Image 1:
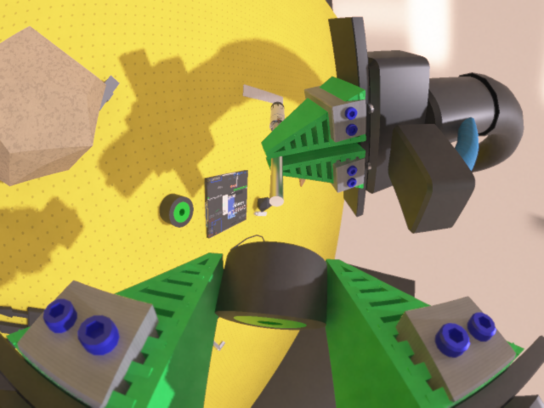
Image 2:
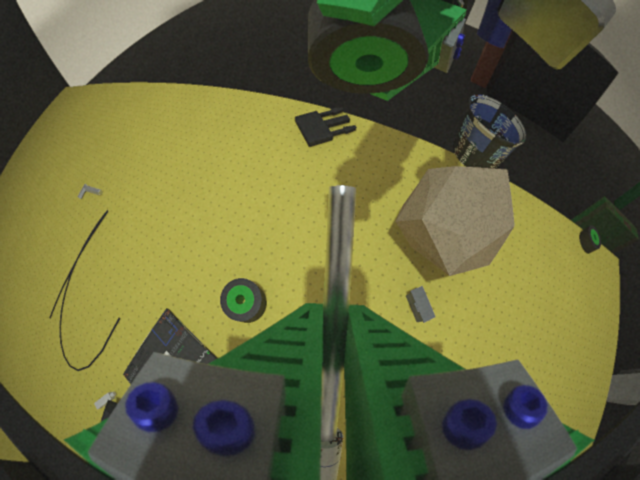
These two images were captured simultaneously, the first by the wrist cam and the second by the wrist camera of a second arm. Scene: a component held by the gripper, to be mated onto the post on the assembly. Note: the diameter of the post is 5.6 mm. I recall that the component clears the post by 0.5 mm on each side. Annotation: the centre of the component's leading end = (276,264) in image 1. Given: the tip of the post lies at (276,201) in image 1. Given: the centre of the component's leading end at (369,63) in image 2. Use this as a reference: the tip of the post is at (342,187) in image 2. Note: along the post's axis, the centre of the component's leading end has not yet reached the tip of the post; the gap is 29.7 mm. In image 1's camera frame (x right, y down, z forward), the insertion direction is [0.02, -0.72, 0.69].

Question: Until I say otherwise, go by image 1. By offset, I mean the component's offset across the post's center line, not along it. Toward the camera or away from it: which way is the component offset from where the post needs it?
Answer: Toward
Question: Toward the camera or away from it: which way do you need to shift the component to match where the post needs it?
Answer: Away
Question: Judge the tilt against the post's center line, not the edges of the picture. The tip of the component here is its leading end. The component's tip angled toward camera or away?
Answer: toward
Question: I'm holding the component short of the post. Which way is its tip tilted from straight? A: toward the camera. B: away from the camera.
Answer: A
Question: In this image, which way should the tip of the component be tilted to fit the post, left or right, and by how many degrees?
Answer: Left, 4.8 degrees
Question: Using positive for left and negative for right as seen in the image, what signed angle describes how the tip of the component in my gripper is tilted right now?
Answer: -4.8°
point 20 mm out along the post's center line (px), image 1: (275,245)
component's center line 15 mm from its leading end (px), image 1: (270,317)
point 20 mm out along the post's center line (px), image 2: (345,99)
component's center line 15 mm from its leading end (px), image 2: (362,24)
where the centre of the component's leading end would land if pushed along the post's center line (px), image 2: (369,188)
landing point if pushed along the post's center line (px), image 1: (277,191)
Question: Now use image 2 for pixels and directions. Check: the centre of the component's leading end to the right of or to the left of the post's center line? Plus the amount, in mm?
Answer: right, 5.4 mm
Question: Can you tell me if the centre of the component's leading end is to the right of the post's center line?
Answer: yes
